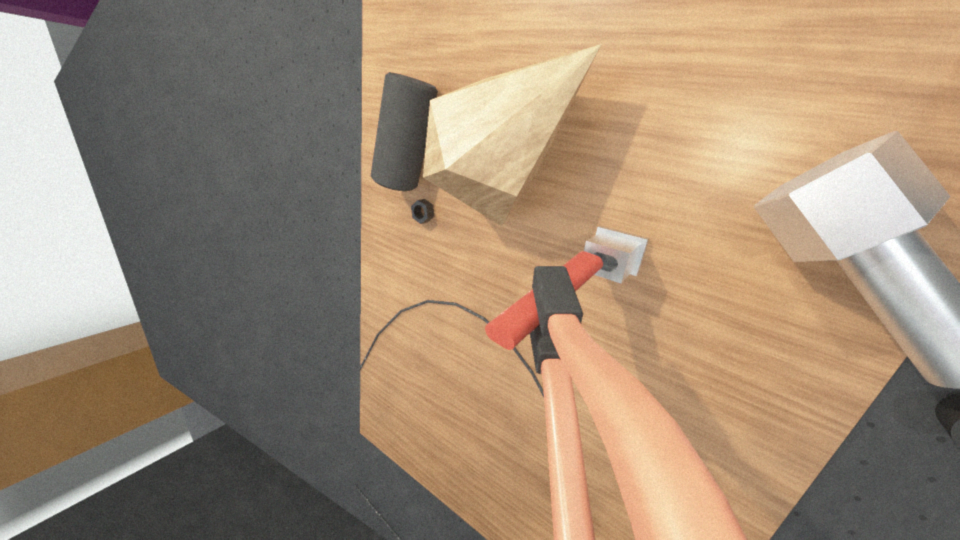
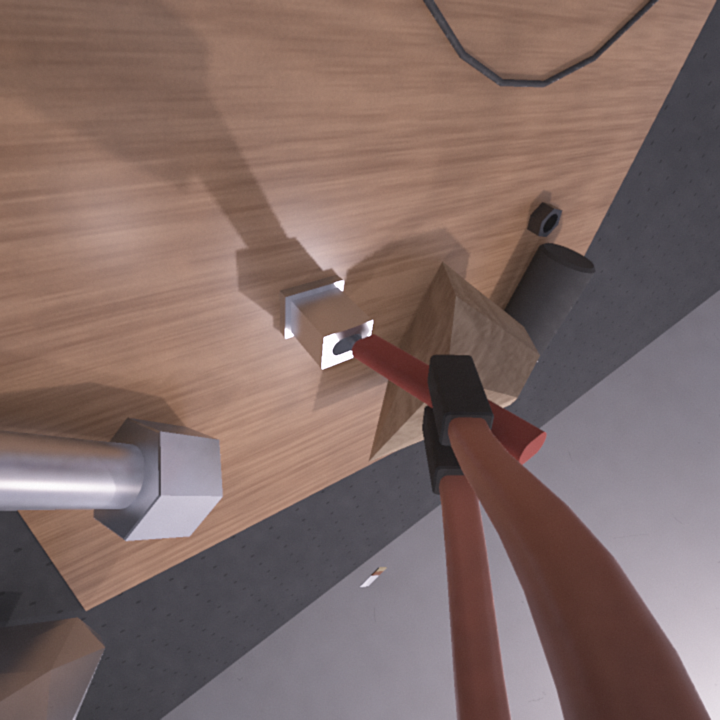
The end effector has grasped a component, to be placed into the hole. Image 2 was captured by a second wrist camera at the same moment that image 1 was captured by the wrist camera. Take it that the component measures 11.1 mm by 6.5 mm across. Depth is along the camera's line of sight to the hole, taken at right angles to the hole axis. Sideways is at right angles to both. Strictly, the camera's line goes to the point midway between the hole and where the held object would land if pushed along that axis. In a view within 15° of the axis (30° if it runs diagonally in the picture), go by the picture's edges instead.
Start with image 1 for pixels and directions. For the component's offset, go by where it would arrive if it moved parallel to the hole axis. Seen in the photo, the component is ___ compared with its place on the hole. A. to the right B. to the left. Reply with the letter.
B

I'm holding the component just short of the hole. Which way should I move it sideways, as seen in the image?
Right.

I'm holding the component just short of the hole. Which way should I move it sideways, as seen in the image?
Right.

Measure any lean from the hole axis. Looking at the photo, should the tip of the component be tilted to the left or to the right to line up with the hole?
To the left.

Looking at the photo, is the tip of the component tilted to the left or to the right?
To the right.

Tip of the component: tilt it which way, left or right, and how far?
7.1° to the left

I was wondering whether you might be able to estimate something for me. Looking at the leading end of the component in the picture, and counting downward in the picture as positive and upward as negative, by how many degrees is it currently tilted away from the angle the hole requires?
-10.5°

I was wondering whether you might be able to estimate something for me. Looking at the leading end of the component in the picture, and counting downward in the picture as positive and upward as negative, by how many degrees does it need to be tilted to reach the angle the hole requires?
+10.5°
